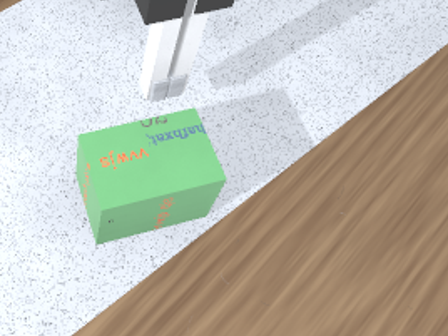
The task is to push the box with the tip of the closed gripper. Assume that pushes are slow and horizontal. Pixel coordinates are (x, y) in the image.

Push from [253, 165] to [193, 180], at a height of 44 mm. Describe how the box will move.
It slides, and turns clockwise by about 10° (seen from above).
